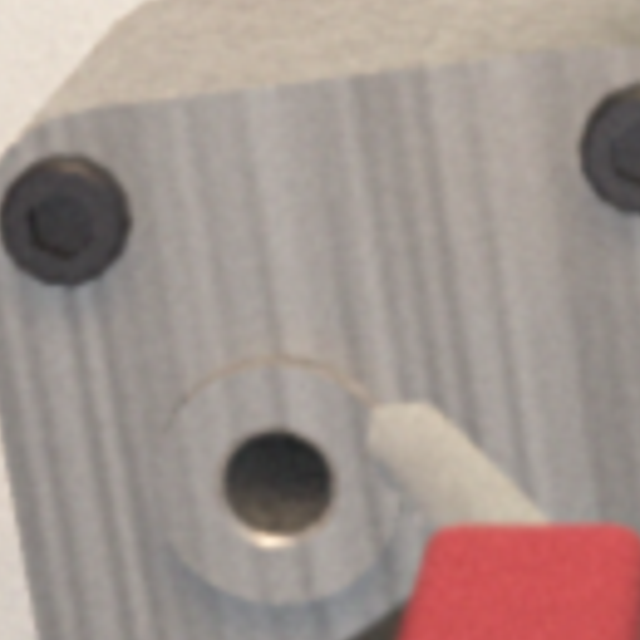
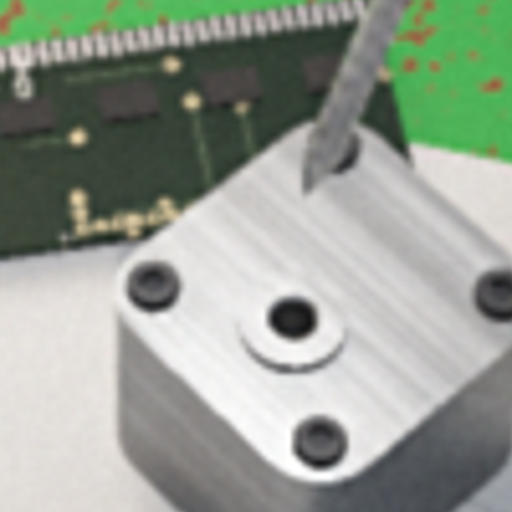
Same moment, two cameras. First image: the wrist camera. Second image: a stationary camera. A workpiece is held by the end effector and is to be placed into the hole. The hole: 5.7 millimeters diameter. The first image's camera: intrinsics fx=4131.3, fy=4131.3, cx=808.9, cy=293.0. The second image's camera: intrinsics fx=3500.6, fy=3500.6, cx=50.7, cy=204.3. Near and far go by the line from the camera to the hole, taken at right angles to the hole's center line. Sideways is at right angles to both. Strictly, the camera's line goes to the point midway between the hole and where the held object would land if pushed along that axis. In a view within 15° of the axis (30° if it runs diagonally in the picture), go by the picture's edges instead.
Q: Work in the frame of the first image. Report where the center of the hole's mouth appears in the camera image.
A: (277, 486)

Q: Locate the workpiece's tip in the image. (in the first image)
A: (378, 411)

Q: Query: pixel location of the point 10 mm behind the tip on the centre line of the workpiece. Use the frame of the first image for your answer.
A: (430, 466)

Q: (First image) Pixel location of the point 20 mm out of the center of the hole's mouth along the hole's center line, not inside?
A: (224, 613)

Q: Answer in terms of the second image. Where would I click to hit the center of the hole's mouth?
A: (293, 318)

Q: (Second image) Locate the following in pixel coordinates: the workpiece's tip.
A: (304, 194)

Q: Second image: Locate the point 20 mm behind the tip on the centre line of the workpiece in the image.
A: (358, 73)

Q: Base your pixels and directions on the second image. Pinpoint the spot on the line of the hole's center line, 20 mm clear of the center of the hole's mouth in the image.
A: (299, 226)

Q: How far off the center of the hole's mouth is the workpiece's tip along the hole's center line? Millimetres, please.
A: 11.6 mm

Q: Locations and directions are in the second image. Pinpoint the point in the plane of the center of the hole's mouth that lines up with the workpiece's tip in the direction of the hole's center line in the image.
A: (300, 248)

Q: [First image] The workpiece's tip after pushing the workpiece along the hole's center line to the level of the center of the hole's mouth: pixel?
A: (400, 348)

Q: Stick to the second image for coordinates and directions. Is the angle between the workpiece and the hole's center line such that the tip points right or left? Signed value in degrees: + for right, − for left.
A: -15

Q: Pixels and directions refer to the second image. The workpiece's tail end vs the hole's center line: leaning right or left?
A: Right

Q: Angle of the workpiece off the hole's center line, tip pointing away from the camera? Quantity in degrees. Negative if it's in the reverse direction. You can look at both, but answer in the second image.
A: -13

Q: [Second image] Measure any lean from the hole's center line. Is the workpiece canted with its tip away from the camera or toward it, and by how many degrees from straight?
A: Tip toward the camera, 13°

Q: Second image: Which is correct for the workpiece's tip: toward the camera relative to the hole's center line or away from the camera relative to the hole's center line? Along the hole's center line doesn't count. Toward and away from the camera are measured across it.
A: Away

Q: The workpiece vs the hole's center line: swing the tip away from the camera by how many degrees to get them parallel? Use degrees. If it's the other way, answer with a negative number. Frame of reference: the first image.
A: -8

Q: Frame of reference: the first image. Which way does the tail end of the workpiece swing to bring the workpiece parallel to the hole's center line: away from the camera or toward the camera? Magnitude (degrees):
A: 8° away
